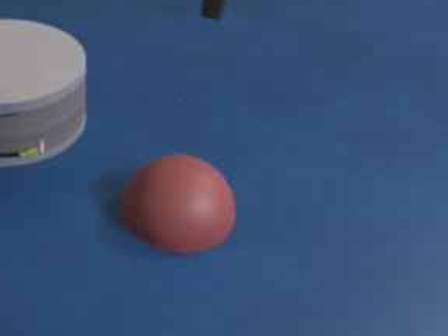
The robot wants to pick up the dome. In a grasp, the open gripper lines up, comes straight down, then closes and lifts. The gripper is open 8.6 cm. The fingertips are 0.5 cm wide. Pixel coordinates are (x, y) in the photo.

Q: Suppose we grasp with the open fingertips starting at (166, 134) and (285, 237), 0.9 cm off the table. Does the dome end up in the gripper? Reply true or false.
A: false
